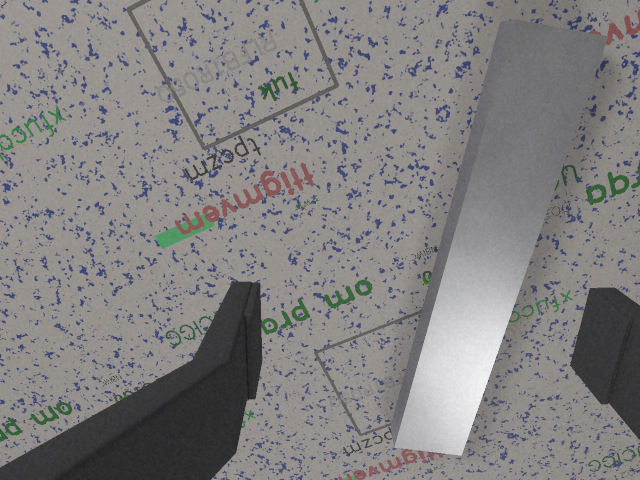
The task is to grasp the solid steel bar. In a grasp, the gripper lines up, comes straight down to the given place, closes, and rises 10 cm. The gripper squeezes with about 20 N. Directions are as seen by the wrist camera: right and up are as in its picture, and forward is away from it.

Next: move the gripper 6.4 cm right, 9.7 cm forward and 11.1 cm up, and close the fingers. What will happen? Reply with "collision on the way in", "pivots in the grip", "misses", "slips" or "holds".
pivots in the grip
